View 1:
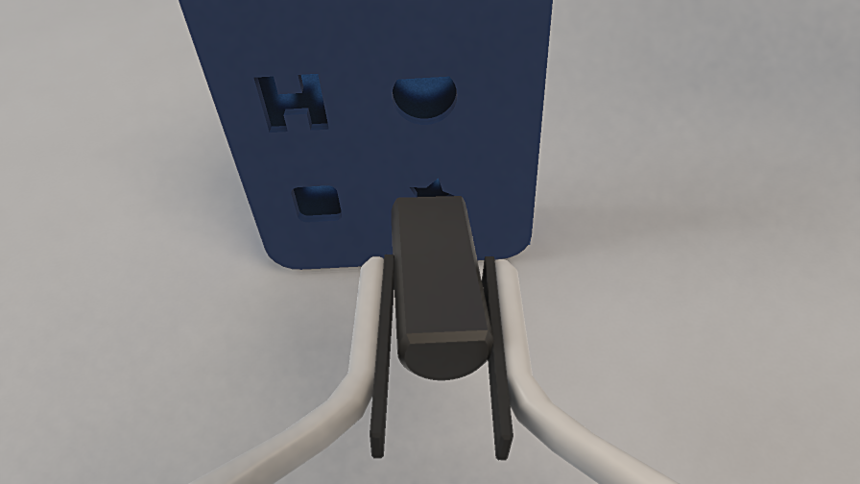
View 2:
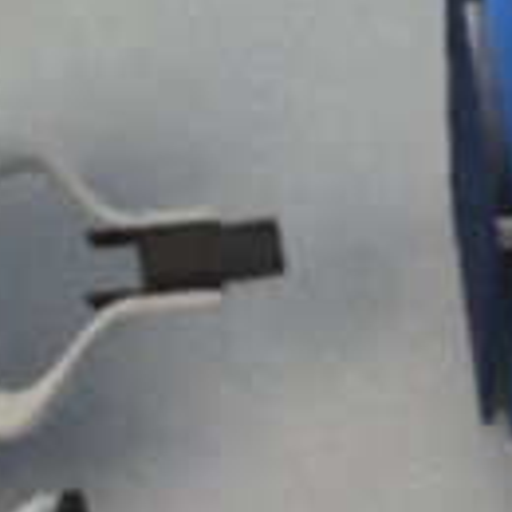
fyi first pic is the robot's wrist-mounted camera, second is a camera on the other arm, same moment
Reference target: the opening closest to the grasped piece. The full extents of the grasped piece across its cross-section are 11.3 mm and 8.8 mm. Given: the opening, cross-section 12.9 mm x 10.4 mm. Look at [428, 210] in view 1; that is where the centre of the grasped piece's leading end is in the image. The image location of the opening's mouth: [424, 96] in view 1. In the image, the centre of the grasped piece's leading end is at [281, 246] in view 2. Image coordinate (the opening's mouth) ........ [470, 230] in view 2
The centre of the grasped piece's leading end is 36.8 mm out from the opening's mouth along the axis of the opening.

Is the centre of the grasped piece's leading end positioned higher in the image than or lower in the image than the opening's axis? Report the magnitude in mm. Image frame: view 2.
Higher, 0.7 mm

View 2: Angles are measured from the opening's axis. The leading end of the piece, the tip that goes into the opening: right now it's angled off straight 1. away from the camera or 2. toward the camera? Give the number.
1

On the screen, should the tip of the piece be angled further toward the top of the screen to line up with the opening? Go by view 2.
No

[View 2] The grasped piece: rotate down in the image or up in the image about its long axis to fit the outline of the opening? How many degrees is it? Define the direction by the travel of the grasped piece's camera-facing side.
Up, 5°

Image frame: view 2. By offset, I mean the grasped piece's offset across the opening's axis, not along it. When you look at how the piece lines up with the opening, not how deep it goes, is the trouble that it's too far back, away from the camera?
No

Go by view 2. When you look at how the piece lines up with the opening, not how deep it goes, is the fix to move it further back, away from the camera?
Yes
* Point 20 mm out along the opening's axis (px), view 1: [426, 155]
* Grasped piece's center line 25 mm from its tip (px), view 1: [445, 343]
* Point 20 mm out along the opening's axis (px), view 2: [368, 241]
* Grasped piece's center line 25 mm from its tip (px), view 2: [151, 264]
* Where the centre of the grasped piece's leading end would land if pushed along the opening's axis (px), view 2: [470, 226]
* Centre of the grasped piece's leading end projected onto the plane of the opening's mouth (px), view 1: [425, 88]

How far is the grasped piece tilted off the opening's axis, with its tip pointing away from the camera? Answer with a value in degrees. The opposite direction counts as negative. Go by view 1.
+2

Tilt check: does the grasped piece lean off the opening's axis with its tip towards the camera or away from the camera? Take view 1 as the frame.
Away
